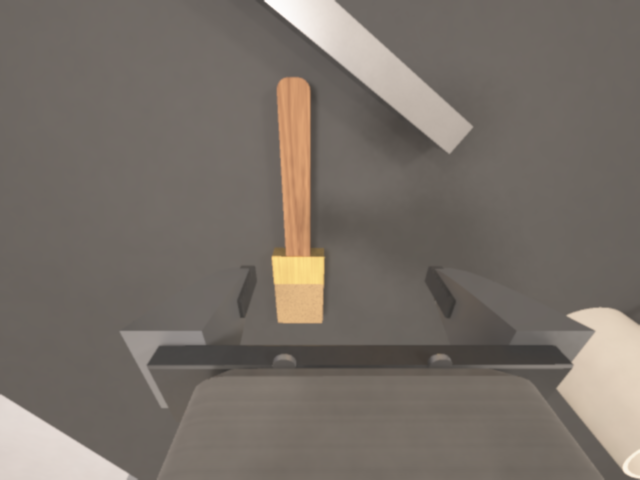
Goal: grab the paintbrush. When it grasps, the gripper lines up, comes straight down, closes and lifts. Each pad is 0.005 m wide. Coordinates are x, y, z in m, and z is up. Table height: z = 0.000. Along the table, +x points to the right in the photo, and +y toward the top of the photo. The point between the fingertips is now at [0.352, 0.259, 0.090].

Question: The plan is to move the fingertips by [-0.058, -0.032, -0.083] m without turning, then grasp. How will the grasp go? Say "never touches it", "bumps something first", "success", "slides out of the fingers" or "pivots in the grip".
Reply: bumps something first

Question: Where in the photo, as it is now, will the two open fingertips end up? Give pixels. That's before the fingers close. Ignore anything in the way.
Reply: [206, 240] and [298, 240]

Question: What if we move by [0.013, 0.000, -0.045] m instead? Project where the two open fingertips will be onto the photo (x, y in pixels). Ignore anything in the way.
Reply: [296, 224] and [419, 225]

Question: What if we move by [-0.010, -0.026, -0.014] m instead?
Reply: [249, 297] and [385, 297]

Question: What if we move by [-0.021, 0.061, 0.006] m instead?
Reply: [145, 101] and [404, 104]

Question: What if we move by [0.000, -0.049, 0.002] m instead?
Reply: [267, 356] and [407, 355]

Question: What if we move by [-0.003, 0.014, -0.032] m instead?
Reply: [260, 210] and [400, 210]

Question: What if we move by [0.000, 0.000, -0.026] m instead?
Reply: [267, 241] and [406, 242]

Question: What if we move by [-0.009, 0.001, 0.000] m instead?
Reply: [234, 270] and [404, 271]
